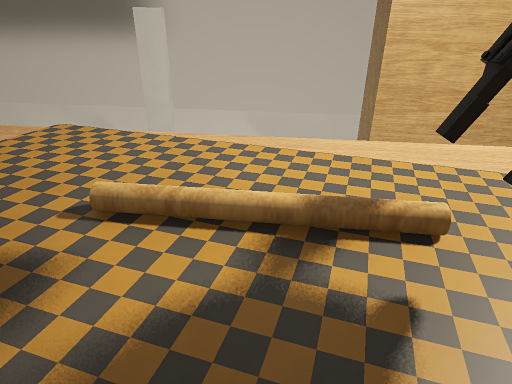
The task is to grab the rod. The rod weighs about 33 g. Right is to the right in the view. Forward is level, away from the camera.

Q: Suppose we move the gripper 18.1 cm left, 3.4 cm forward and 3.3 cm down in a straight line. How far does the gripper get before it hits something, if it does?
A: All the way
